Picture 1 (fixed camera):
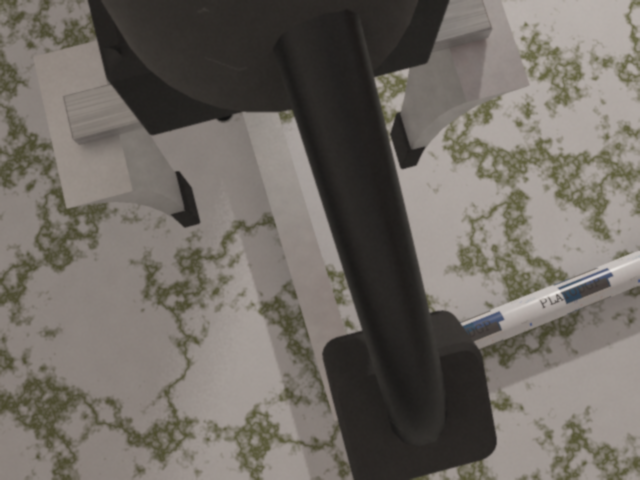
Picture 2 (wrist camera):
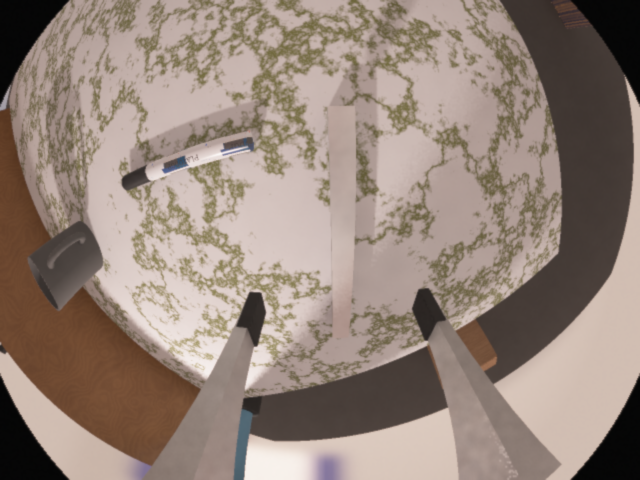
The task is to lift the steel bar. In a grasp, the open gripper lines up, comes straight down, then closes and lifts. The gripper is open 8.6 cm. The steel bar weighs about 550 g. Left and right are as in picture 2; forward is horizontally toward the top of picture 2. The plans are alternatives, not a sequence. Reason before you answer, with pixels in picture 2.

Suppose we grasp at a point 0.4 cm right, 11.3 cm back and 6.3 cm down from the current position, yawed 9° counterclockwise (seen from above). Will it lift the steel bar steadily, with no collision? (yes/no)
Open fingertips: [297, 338] and [373, 330]
Their height above the table: 1.4 cm
Way in: clear.
The fingers overlap it by 0.6 cm from their tips.
Width at the pads: 1.7 cm
Once gripped, the pads press on it about 5° from head-on.
Weight: about 550 g
Center of mass: [342, 247], 10.6 cm horizontally from the middle of where it's gripped
That's more twist than the pads can resist.
Answer: no

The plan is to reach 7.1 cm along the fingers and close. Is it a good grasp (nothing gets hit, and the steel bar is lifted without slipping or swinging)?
Open fingertips: [283, 242] and [385, 241]
Their height above the table: 0.6 cm
Way in: clear.
The fingers overlap it by 1.3 cm from their tips.
Width at the pads: 1.7 cm
Once gripped, the pads press on it head-on.
Weight: about 550 g
Center of mass: [342, 247], 0.3 cm horizontally from the middle of where it's gripped
The pads can hold that.
Answer: Yes.

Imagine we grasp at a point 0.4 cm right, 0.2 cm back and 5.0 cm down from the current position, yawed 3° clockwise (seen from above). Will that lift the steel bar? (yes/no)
Open fingertips: [284, 255] and [395, 259]
Their height above the table: 2.6 cm
Way in: clear.
Between the pads: nothing. They close 0.7 cm short of it.
Answer: no

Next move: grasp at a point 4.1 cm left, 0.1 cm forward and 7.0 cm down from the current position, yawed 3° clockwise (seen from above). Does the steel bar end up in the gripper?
Open fingertips: [236, 239] and [337, 242]
Their height above the table: 0.6 cm
Way in: a finger hits the steel bar at [347, 241].
Answer: No

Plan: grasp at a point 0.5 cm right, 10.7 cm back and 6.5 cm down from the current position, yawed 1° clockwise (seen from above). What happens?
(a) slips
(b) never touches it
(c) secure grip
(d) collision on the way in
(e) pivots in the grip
Open fingertips: [296, 330] and [374, 329]
Their height above the table: 1.2 cm
Way in: clear.
The fingers overlap it by 0.7 cm from their tips.
Width at the pads: 1.7 cm
Once gripped, the pads press on it head-on.
Weight: about 550 g
Center of mass: [342, 247], 10.4 cm horizontally from the middle of where it's gripped
That's more twist than the pads can resist.
Answer: e
